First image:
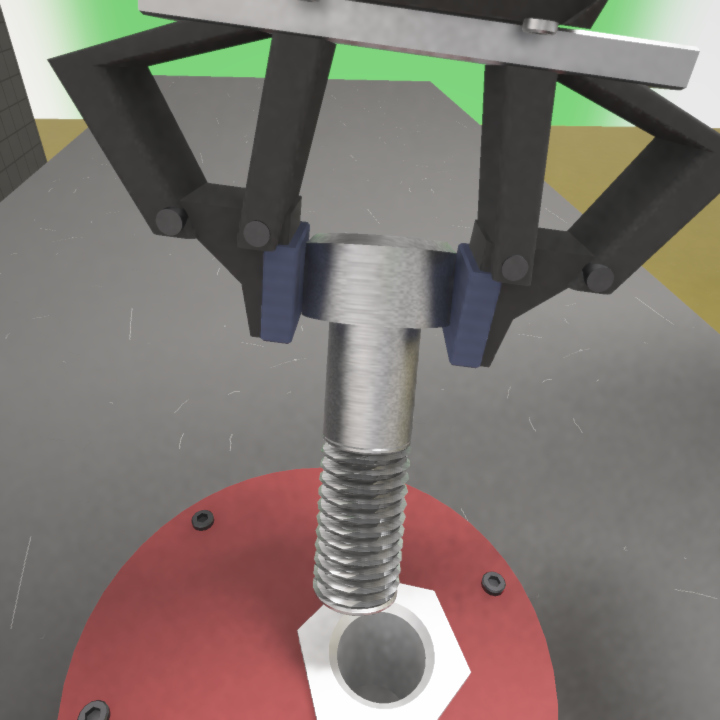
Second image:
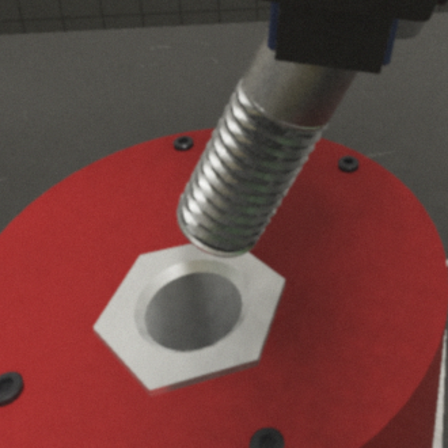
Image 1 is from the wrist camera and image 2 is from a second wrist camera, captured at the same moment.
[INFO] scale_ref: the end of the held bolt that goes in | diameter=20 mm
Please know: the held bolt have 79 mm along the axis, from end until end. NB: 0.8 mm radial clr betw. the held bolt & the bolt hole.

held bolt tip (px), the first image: (355, 591)
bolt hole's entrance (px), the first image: (381, 650)
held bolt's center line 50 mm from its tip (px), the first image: (371, 378)
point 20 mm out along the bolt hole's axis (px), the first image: (387, 606)
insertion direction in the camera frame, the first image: [-0.04, 0.80, 0.59]
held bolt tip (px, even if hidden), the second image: (217, 223)
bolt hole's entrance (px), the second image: (193, 302)
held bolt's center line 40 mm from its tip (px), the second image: (293, 85)
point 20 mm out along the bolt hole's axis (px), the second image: (184, 232)
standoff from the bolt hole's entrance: 16.3 mm
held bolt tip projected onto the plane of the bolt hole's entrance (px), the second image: (222, 278)
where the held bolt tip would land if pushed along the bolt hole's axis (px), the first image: (353, 627)
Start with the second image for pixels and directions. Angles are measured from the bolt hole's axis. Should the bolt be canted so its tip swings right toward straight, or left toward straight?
Right
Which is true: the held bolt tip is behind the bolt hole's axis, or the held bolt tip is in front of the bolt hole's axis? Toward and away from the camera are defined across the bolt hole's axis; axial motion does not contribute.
behind
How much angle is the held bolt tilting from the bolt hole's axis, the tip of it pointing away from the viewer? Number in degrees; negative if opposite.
9
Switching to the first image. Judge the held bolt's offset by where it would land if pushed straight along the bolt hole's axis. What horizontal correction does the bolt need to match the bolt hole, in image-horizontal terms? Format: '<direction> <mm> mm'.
right 7.5 mm
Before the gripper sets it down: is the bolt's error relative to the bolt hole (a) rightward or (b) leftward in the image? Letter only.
b
